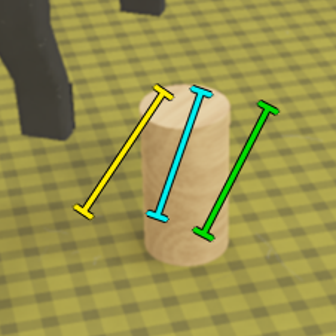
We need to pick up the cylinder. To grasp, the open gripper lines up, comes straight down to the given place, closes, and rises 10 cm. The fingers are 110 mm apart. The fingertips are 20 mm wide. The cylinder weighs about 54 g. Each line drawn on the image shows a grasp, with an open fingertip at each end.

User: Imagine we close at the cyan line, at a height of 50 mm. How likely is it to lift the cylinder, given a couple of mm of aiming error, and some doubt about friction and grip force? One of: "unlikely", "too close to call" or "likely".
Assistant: likely
